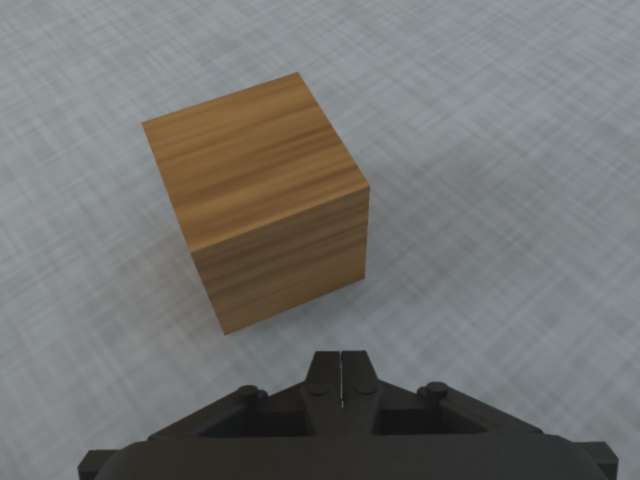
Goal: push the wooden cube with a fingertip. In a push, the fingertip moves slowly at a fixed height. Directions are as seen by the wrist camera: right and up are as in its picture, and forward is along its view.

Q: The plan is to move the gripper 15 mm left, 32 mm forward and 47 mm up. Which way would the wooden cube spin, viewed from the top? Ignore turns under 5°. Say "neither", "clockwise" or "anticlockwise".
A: anticlockwise

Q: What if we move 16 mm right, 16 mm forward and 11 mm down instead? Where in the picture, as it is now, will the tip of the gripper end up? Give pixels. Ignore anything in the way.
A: (394, 400)
